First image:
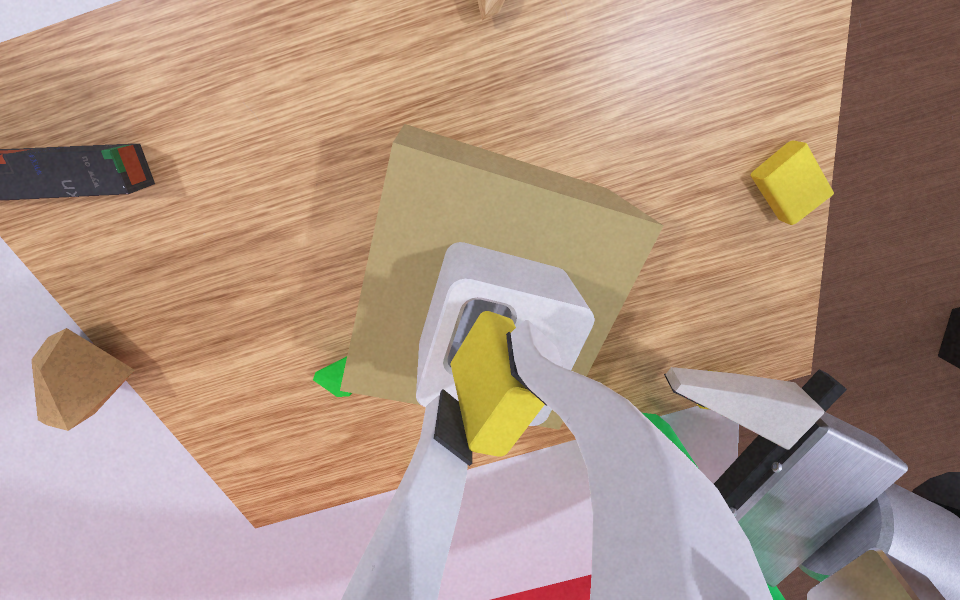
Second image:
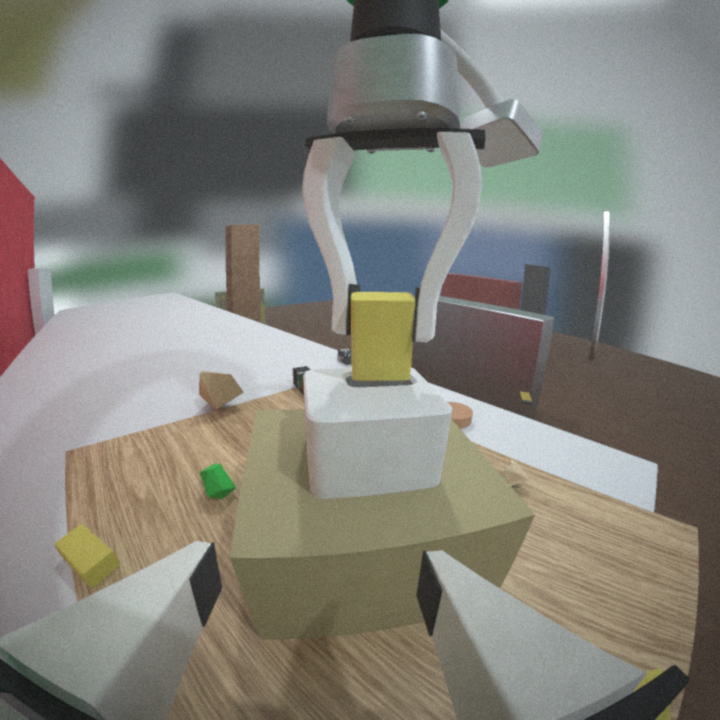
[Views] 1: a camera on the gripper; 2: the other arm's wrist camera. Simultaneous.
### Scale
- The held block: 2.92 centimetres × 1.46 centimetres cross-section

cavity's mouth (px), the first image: [479, 341]
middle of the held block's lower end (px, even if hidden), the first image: [481, 343]
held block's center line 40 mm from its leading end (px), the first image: [507, 422]
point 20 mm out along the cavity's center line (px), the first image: [484, 372]
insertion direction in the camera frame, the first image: [-0.09, -0.46, 0.88]
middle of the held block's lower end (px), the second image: [380, 374]
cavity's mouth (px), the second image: [379, 378]
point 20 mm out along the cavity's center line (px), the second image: [381, 340]
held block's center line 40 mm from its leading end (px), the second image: [382, 297]
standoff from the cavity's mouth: 2.3 mm
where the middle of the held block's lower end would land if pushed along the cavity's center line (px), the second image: [380, 378]
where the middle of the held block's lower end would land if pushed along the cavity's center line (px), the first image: [480, 340]

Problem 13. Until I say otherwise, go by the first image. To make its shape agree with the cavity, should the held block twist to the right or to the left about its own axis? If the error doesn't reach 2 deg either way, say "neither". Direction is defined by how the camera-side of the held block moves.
left

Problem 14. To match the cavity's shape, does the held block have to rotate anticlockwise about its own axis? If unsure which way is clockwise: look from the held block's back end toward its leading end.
yes

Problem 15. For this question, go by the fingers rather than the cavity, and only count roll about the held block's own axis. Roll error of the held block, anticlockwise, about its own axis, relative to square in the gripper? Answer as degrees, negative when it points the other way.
17

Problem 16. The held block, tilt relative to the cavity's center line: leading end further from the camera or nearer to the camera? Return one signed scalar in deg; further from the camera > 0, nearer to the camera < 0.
-6

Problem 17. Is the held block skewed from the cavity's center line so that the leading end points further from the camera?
no

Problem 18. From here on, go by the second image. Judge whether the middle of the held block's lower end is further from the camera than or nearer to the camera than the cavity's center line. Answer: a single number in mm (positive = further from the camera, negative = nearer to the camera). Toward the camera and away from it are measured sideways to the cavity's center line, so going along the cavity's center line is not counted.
-0.2

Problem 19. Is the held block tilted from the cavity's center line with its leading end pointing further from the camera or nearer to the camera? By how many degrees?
further, 8 deg

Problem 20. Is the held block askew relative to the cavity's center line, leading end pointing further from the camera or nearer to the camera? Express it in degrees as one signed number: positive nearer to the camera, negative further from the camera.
-8
